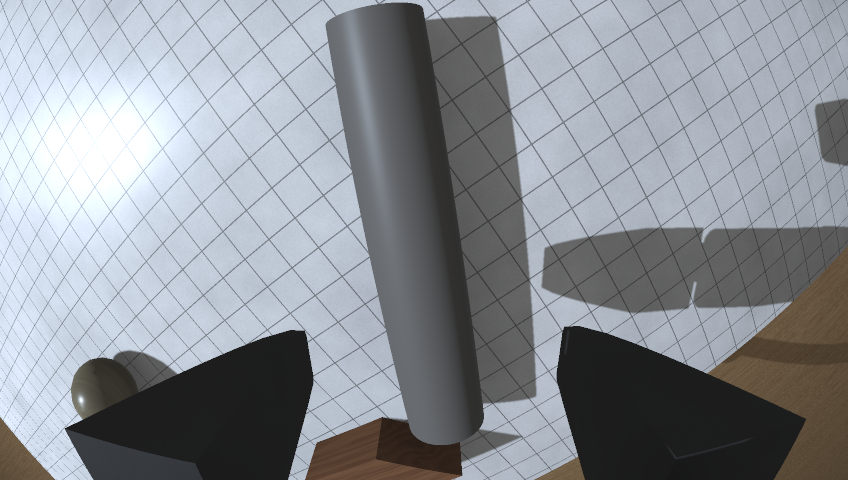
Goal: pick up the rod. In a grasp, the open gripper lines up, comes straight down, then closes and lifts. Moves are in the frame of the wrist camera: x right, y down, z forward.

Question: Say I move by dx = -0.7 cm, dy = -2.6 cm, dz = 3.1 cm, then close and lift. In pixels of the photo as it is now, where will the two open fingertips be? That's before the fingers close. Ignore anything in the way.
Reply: (312, 264) and (518, 261)

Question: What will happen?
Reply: The fingers miss it, and close on air.

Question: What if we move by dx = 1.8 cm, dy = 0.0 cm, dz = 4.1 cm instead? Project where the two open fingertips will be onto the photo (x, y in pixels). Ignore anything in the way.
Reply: (382, 329) and (570, 324)

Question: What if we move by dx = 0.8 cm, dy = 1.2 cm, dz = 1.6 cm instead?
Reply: (345, 377) and (564, 372)
